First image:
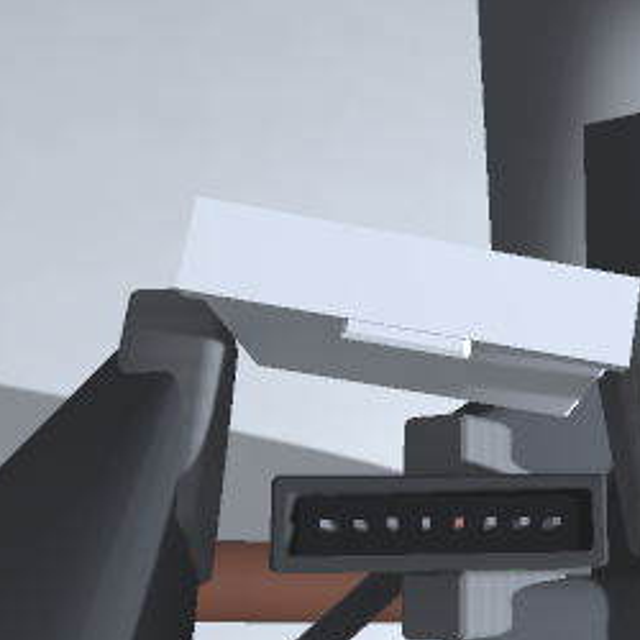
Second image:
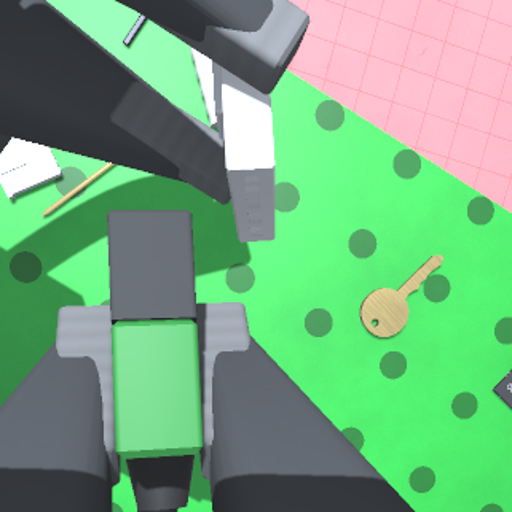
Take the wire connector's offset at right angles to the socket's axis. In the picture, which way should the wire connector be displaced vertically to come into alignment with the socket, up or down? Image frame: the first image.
Down

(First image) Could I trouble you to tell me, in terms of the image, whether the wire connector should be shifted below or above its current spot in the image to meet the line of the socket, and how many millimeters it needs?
Below, 13.4 mm

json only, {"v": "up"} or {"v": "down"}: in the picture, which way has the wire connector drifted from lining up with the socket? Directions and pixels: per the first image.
{"v": "up"}

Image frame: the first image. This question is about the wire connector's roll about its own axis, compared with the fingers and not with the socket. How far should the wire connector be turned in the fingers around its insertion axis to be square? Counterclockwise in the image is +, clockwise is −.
12°

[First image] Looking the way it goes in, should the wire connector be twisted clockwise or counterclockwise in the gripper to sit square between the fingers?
It should be twisted counterclockwise in the gripper.

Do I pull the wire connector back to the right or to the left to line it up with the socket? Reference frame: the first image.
right

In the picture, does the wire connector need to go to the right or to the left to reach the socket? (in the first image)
It needs to go to the right.

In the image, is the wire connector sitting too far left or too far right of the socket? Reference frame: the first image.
Left

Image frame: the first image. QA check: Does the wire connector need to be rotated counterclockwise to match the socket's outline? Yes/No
Yes
